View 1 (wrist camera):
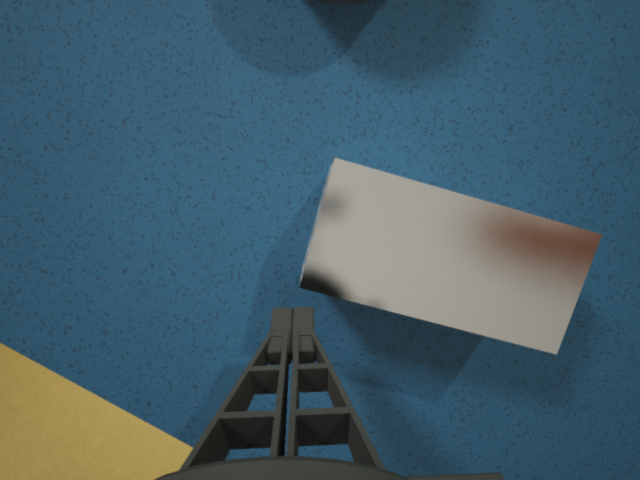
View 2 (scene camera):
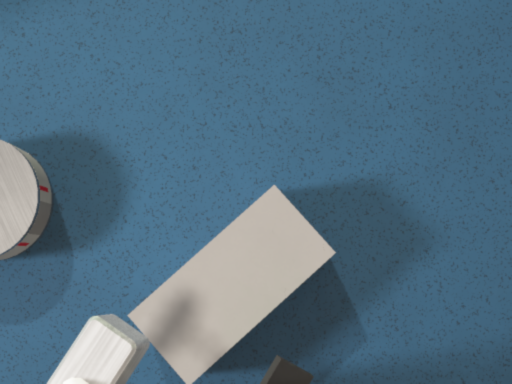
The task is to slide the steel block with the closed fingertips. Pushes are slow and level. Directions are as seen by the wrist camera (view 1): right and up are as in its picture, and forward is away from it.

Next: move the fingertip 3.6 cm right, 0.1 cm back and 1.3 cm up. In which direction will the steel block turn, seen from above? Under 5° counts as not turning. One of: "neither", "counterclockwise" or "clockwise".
clockwise

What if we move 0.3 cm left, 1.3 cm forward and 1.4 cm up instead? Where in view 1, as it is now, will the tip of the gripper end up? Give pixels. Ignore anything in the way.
[289, 280]

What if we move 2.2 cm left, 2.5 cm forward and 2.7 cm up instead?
[258, 253]

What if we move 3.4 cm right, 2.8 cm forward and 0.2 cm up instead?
[357, 298]

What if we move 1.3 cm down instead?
[293, 341]
